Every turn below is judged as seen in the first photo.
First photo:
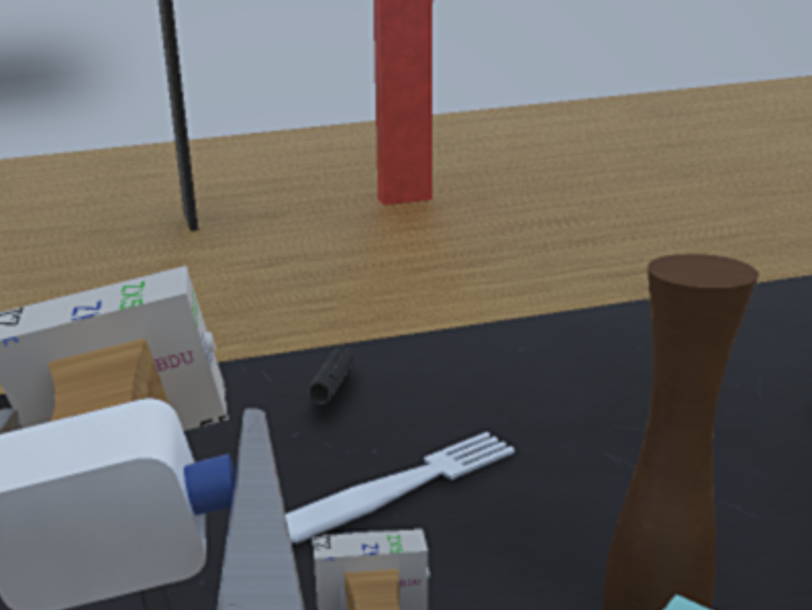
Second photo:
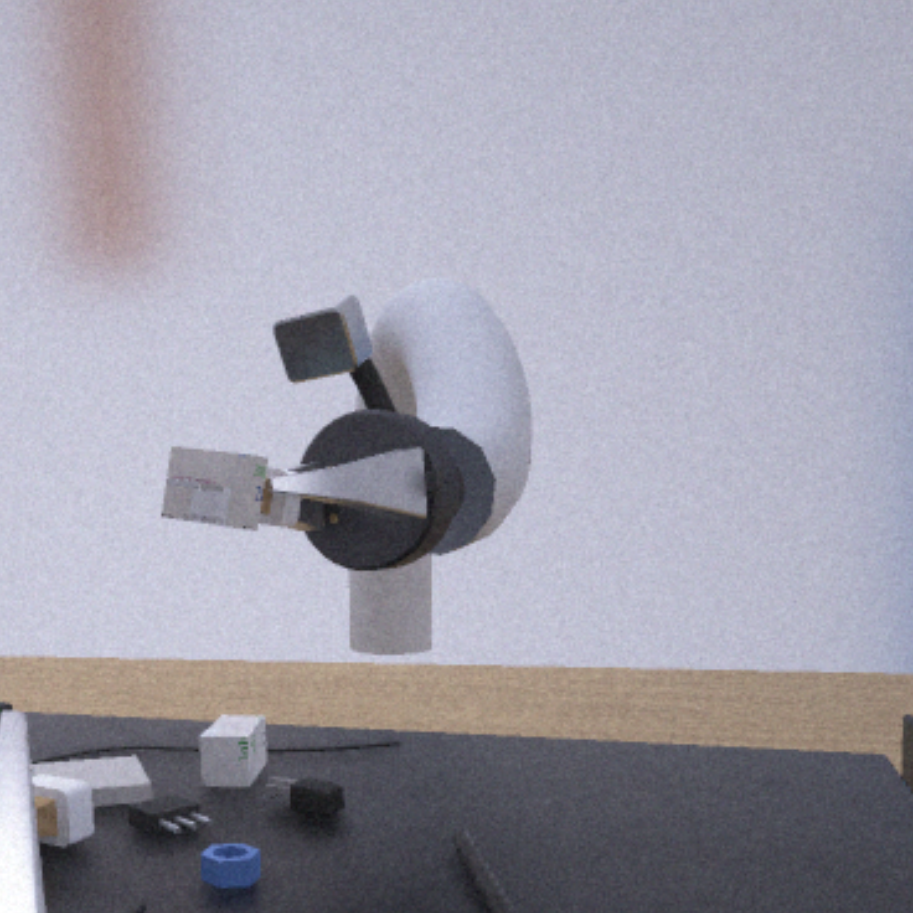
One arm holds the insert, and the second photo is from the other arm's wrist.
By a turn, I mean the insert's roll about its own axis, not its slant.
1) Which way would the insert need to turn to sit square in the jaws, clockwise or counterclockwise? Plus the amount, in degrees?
clockwise, 13°

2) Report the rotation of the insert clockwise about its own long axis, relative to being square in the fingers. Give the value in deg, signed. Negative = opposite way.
-13
